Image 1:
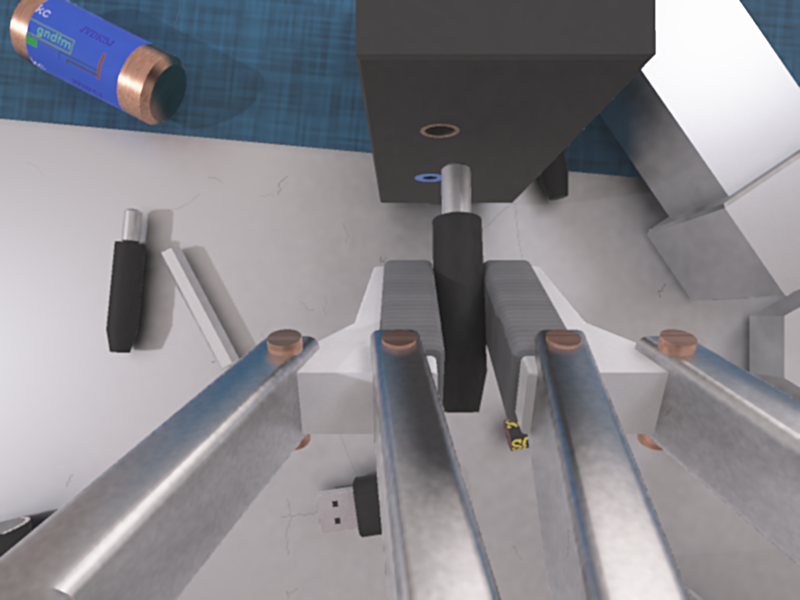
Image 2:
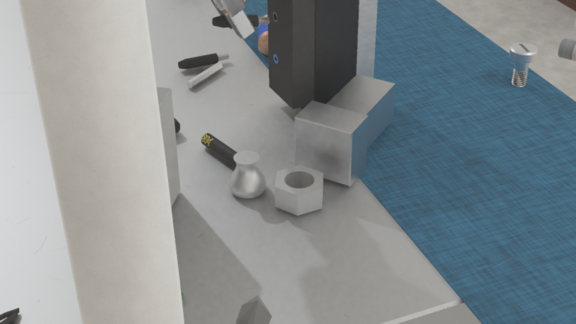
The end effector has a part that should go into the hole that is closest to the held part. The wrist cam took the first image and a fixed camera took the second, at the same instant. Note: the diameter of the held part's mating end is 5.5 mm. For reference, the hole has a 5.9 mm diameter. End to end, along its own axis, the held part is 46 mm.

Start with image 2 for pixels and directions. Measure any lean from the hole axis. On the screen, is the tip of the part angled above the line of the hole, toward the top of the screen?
No

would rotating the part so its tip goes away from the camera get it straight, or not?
no

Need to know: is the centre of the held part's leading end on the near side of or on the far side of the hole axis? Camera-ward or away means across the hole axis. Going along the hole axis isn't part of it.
near side

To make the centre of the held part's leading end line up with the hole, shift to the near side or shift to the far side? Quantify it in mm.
far side, 2.6 mm
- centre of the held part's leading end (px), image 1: [455, 166]
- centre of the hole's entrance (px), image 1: [439, 130]
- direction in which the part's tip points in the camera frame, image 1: [0.00, -0.97, 0.23]
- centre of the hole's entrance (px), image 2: [275, 17]
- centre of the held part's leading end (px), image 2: [268, 20]
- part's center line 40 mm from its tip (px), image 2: [221, 21]
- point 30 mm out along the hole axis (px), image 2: [239, 24]
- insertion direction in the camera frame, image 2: [0.89, -0.26, 0.38]
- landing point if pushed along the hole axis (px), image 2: [276, 18]
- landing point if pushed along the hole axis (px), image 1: [455, 131]
